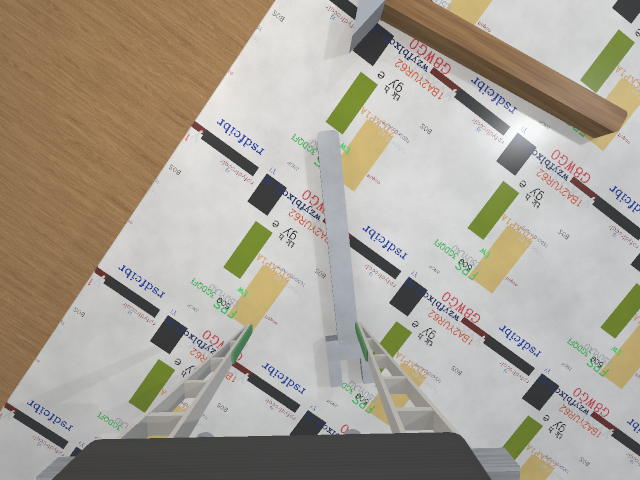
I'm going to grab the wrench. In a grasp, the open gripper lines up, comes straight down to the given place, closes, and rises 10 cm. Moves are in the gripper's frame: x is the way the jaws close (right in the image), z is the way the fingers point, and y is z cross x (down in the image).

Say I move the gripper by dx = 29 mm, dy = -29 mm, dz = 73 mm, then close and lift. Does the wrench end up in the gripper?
Yes

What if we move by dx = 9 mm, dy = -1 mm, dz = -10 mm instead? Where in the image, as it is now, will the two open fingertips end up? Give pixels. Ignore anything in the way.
(263, 333) and (373, 331)

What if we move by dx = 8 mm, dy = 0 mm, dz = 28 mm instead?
(273, 312) and (360, 310)

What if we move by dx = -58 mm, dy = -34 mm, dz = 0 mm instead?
(153, 276) and (258, 274)

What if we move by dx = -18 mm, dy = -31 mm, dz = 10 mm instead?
(227, 275) and (325, 273)
